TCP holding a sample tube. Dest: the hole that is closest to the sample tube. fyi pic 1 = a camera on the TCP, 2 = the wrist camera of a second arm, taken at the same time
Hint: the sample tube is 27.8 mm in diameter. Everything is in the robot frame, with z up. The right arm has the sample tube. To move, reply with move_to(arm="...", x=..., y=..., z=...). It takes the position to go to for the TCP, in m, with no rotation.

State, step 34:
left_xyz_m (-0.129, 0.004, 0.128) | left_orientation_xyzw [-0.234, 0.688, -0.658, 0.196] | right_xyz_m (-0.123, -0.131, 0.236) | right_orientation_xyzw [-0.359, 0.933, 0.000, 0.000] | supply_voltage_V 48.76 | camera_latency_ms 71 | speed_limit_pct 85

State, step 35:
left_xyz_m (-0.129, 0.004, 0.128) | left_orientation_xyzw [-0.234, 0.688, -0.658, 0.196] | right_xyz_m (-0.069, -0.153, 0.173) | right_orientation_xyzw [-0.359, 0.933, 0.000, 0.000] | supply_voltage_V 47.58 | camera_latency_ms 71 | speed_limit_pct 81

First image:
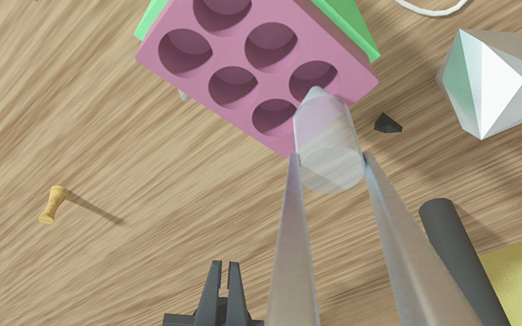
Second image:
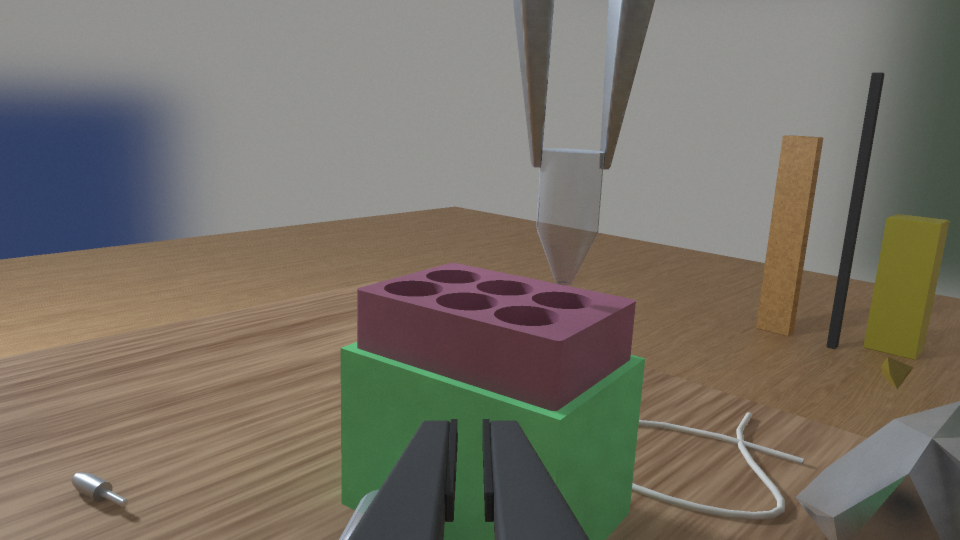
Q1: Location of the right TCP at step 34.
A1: (-0.123, -0.131, 0.236)

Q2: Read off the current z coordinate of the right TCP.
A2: 0.173
